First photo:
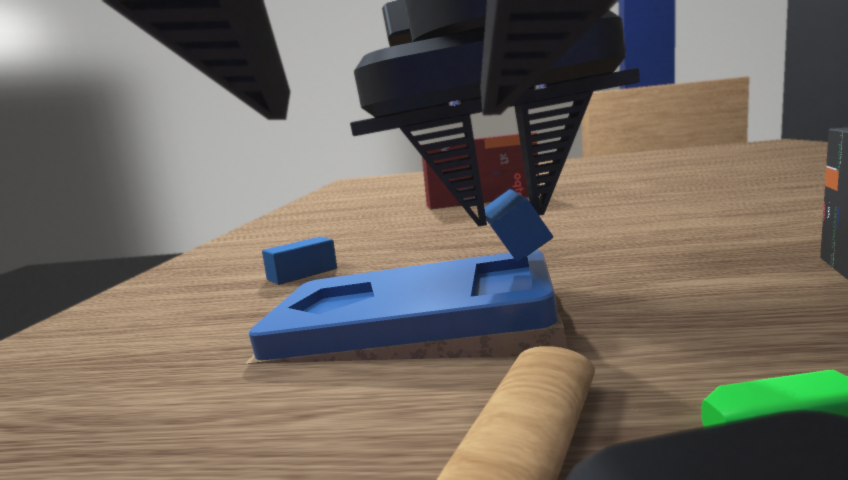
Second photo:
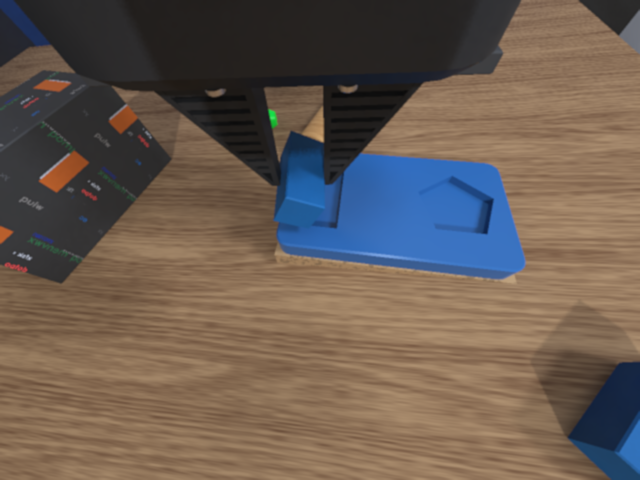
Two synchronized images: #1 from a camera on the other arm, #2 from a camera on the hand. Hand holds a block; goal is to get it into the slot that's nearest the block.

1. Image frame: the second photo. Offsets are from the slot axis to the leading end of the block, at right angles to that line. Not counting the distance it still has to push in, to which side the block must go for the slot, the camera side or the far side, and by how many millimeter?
To the far side, 7.3 mm.

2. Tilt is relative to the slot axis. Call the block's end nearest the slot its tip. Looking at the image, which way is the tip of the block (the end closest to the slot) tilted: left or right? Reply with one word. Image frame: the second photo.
left

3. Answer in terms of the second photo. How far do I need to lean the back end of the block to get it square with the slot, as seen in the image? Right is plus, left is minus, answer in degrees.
-26°

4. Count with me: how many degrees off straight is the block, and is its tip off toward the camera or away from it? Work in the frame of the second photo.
4 degrees, away from the camera.

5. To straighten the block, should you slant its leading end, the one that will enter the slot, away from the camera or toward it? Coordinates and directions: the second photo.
toward

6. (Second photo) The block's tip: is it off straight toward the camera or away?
Away, by 4°.

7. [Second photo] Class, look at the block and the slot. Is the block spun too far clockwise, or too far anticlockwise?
anticlockwise

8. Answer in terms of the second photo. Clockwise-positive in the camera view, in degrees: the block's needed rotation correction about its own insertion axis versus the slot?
9°

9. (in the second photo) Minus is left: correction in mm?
15.2 mm

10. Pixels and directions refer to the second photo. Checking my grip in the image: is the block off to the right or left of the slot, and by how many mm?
Left, 15.2 mm

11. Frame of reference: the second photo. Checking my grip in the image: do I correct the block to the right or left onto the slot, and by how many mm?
Right, 15.2 mm
